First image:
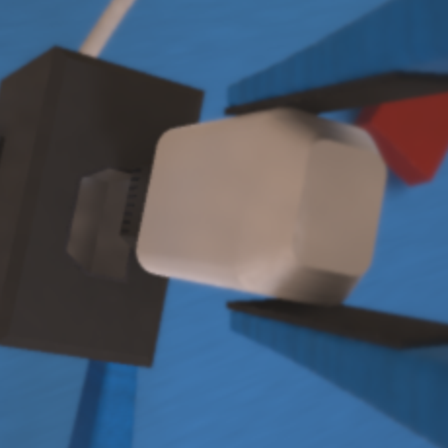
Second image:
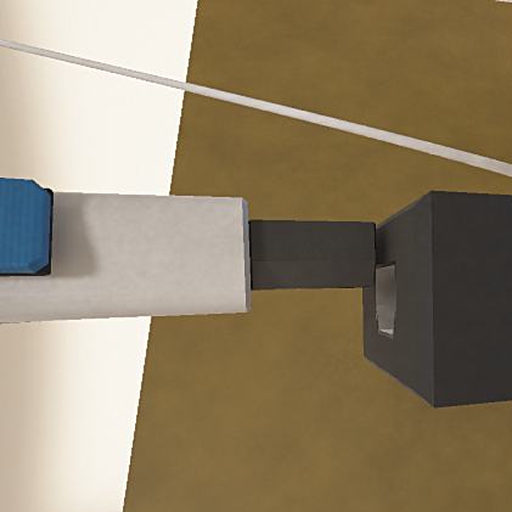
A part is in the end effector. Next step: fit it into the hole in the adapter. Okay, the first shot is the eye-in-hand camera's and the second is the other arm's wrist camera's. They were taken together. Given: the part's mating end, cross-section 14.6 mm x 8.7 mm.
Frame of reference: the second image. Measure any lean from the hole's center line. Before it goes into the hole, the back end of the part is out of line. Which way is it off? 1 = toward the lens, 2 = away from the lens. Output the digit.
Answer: 1
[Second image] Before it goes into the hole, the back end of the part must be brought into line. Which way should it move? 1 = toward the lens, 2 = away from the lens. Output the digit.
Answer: 2
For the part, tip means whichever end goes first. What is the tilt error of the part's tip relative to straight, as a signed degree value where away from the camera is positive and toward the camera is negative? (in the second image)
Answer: +2°
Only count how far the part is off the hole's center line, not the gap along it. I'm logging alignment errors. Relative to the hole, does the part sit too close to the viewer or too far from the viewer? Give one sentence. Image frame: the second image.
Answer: It sits too far from the viewer.
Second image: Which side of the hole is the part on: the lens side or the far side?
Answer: the far side
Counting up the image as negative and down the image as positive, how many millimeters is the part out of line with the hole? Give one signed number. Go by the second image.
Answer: -6 mm
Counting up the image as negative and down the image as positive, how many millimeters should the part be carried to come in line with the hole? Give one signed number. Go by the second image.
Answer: +6 mm
